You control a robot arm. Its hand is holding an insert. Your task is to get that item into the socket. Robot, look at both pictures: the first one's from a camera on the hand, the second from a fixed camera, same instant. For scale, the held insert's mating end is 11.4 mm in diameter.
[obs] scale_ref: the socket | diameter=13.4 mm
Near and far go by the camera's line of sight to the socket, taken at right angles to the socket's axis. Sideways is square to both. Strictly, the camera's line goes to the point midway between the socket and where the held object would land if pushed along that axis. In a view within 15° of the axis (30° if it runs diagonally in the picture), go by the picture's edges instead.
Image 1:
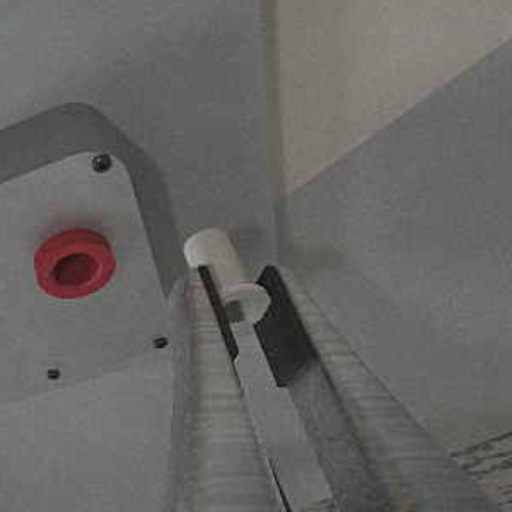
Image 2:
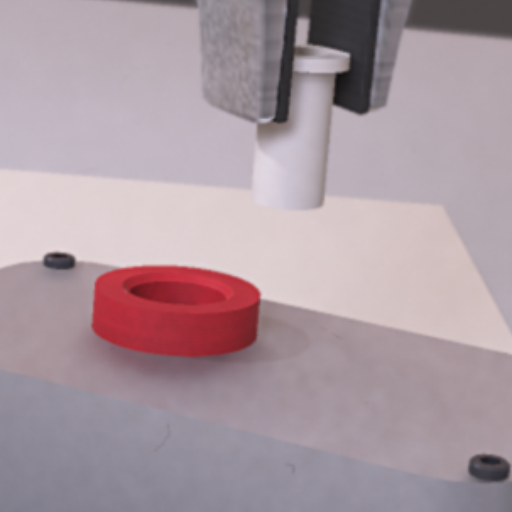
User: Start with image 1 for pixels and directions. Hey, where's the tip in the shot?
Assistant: (205, 245)
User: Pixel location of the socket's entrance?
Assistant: (76, 272)
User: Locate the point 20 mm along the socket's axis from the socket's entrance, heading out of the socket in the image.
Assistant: (89, 324)
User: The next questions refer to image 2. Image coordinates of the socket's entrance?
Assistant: (178, 288)
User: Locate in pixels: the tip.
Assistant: (287, 201)
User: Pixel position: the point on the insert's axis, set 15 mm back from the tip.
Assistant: (295, 107)
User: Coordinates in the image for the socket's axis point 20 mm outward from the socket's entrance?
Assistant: (190, 146)
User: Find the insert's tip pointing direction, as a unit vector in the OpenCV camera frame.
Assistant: [-0.10, 0.97, 0.21]
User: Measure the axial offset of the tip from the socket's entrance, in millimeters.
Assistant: 6.4
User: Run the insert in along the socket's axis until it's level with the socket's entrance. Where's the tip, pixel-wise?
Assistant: (283, 240)
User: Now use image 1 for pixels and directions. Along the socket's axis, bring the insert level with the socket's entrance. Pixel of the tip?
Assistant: (197, 229)
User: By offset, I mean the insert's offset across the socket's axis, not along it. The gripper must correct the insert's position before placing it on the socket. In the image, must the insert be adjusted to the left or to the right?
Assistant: To the left
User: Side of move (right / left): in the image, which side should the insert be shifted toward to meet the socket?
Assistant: Left
